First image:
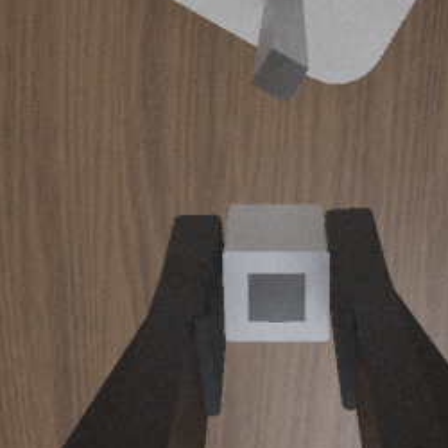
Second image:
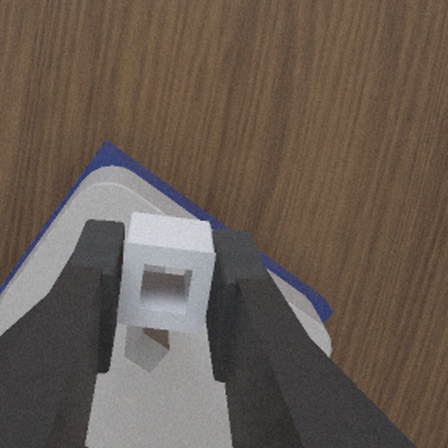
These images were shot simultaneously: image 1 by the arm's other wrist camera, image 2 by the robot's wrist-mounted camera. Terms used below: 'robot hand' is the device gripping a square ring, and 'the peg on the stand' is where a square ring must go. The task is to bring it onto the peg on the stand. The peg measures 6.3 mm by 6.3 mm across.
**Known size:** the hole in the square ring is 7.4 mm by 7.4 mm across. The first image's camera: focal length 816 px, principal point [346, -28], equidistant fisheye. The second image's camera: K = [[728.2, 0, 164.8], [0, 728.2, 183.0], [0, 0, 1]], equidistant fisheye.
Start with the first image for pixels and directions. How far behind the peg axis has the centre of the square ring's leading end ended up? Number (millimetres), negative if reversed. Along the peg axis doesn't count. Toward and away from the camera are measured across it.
23.7

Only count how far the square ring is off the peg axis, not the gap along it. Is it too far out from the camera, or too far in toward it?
Too far out from the camera, 23.7 mm.

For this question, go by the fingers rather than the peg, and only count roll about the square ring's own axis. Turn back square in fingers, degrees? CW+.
-3°

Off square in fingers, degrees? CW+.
+3°

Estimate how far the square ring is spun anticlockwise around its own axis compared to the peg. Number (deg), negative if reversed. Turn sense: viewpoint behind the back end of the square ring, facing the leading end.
29

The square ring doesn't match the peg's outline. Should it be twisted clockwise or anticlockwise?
clockwise

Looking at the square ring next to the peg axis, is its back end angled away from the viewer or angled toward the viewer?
Toward

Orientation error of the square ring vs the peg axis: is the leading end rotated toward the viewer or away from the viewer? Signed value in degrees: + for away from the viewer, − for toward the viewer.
2
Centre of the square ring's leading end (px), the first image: [275, 245]
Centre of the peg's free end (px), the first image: [279, 76]
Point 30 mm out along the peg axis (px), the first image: [276, 147]
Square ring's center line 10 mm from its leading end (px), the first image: [276, 276]
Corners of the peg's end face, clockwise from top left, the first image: [271, 48], [308, 68], [287, 103], [251, 83]
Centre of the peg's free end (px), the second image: [146, 353]
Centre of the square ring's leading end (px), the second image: [166, 253]
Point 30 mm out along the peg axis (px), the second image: [145, 434]
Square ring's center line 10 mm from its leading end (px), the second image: [165, 274]
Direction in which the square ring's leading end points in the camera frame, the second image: [0.01, -0.25, 0.97]
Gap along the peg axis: 8.9 mm
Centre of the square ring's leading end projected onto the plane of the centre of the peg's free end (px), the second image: [165, 238]
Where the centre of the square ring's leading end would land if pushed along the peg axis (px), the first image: [276, 219]

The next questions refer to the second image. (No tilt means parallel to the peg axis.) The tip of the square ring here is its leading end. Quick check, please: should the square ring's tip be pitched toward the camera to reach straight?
No

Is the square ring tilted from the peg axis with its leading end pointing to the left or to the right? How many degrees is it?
1° right

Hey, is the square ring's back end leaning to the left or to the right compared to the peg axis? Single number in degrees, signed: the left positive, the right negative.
1
